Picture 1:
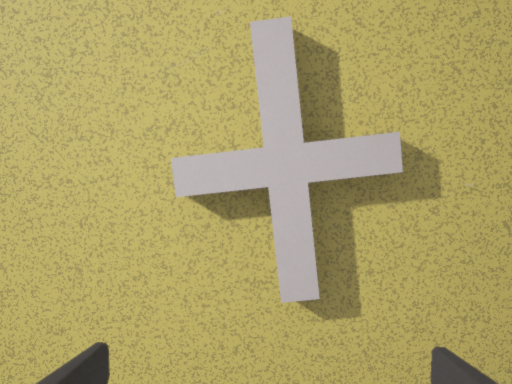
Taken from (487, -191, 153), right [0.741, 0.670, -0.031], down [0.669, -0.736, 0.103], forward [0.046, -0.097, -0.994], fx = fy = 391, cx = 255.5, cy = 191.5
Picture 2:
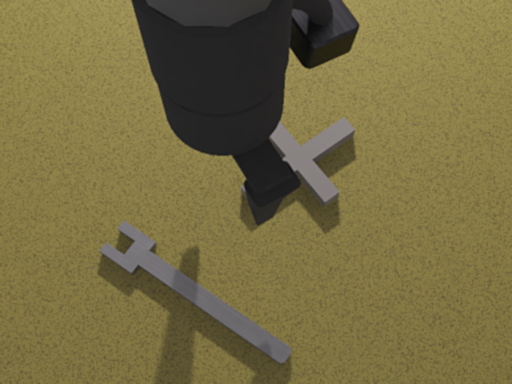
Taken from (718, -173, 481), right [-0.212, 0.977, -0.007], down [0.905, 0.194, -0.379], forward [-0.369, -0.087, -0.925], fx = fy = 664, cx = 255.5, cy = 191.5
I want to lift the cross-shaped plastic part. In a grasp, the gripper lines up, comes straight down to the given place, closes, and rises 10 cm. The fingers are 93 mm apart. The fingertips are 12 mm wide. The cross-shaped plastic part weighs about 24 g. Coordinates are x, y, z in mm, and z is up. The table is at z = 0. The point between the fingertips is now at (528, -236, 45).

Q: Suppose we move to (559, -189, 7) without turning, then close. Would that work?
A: No.
